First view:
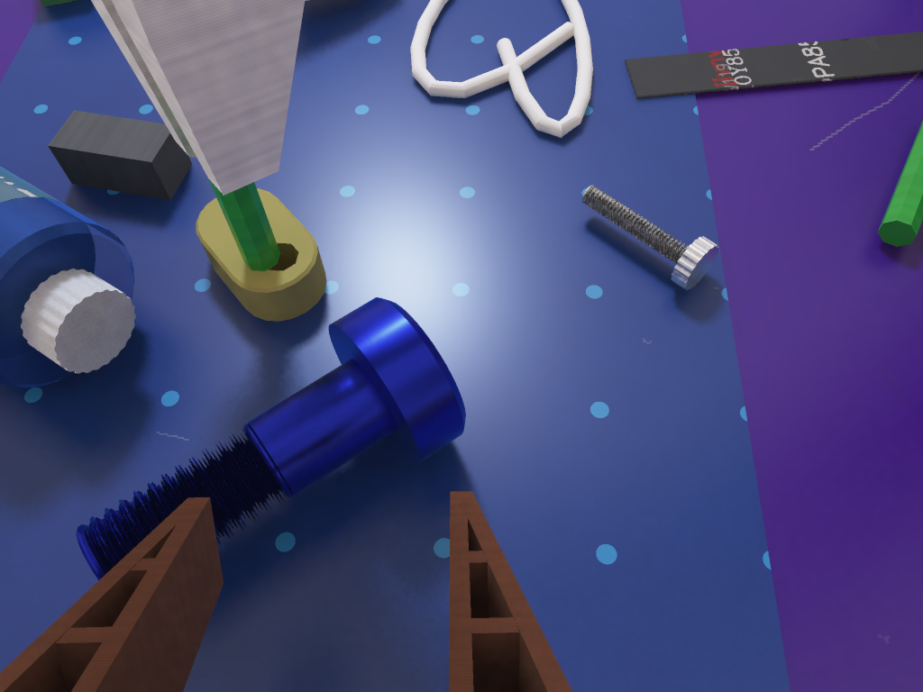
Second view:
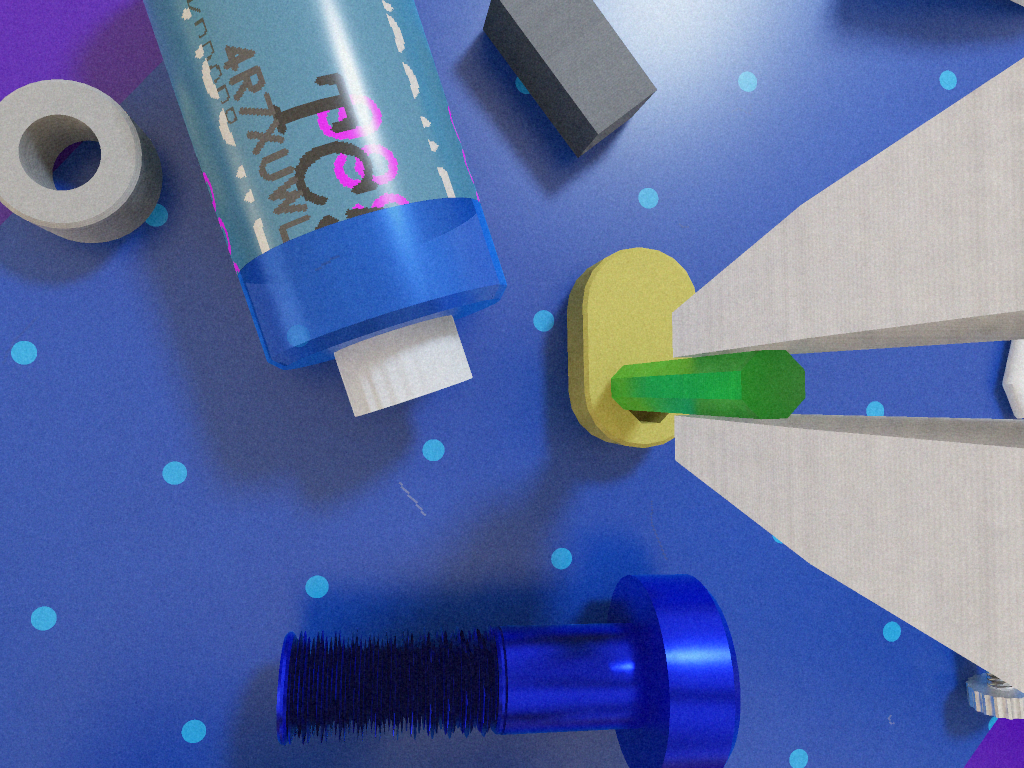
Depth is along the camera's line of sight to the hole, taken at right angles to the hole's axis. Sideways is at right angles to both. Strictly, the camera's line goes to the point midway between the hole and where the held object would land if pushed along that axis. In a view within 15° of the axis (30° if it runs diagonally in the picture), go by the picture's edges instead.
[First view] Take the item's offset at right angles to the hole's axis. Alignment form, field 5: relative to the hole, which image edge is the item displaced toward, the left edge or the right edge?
Left edge
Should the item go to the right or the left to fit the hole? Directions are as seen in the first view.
It should go to the right.
